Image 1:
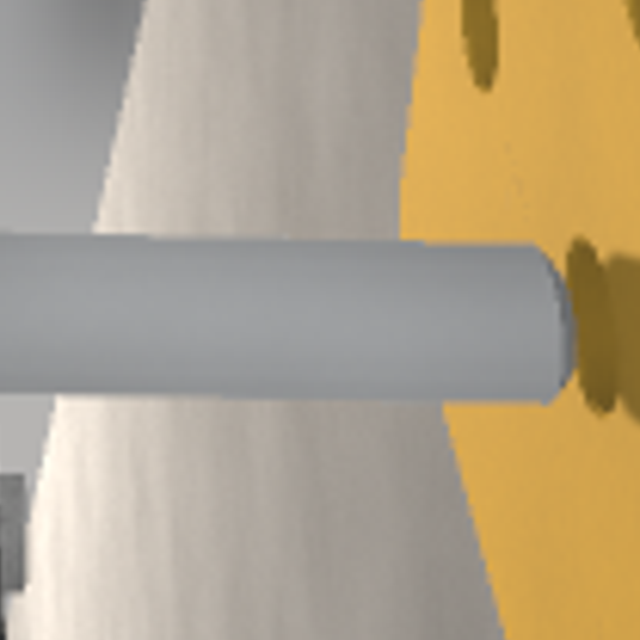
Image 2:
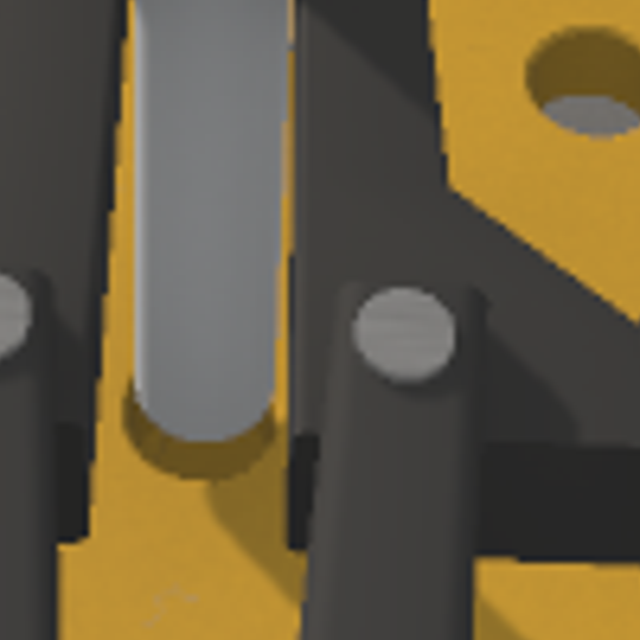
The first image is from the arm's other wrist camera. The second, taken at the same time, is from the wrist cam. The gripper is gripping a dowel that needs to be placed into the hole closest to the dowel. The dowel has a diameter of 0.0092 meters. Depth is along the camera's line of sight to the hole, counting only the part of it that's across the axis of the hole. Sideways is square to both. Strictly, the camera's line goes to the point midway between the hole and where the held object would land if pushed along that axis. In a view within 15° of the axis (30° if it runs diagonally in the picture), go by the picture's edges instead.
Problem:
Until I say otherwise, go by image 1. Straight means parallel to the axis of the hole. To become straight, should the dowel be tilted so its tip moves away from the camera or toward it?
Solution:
It should be tilted so its tip moves toward the camera.
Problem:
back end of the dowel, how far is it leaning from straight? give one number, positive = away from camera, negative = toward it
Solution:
-2°
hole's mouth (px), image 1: [590, 326]
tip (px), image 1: [558, 323]
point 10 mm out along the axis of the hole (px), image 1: [437, 325]
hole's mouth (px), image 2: [201, 410]
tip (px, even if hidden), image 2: [204, 391]
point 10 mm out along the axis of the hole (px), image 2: [198, 315]
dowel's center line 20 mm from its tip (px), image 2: [208, 195]
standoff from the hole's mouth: 2.2 mm
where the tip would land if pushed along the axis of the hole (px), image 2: [204, 411]
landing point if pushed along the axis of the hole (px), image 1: [591, 323]
